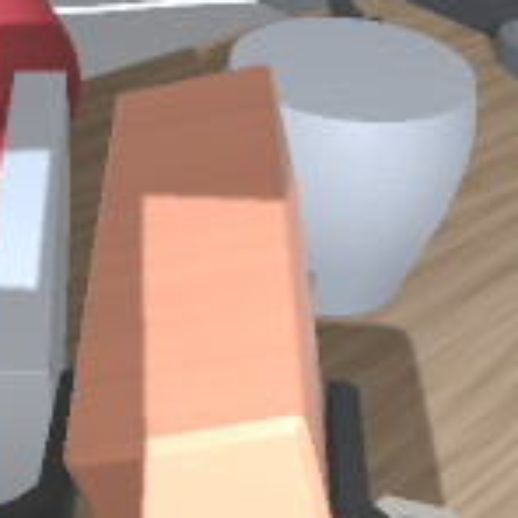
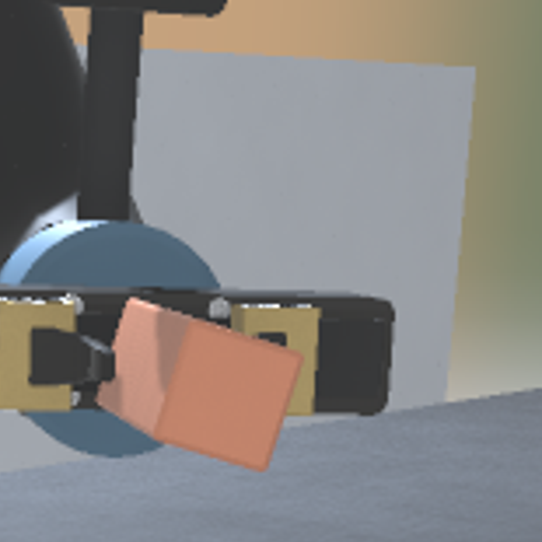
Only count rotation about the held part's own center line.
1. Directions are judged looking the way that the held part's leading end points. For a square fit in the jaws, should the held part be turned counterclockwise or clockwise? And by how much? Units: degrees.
15° clockwise
